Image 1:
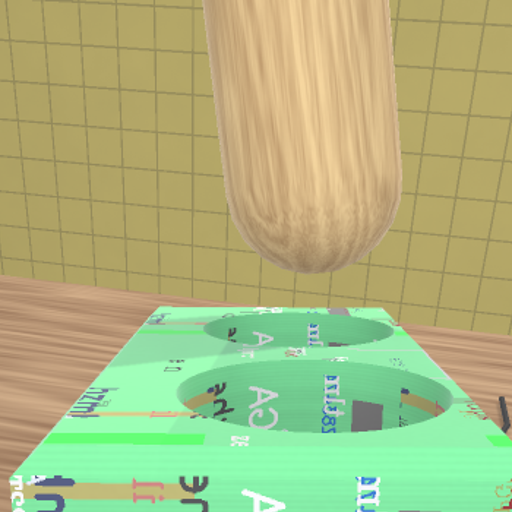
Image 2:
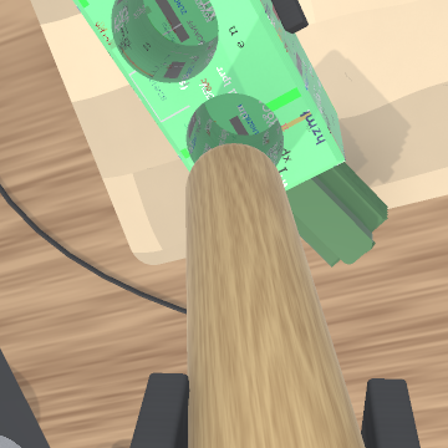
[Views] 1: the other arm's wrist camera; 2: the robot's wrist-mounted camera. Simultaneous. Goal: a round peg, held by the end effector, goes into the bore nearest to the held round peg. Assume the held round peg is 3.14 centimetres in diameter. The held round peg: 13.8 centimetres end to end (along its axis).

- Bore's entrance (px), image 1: (298, 327)
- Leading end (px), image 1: (321, 272)
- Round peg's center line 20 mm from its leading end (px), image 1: (310, 158)
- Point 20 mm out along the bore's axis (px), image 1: (300, 212)
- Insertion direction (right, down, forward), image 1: [-0.01, 0.96, 0.27]
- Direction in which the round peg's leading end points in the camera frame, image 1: [0.12, 0.97, 0.19]
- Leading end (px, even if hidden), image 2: (231, 173)
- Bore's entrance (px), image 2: (235, 141)
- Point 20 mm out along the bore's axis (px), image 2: (230, 164)
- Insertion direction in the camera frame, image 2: [0.01, -0.54, 0.84]
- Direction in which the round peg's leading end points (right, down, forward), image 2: [-0.13, -0.54, 0.83]
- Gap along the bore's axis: 9 mm
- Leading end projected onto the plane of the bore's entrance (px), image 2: (233, 162)
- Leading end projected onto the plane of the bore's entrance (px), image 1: (320, 321)
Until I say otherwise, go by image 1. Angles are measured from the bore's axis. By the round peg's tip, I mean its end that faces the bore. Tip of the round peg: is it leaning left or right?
Right.
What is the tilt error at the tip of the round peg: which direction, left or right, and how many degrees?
Right, 7.2°
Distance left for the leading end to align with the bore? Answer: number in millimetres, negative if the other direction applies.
4
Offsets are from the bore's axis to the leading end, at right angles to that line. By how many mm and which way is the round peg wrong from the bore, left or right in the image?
4 mm right
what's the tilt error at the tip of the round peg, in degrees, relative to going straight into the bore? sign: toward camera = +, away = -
+3.8°
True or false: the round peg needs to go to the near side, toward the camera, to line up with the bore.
True
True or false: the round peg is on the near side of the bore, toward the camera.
False
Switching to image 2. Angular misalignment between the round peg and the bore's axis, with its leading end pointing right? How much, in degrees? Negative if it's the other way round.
-8.0
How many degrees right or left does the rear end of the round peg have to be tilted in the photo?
8.0° left.
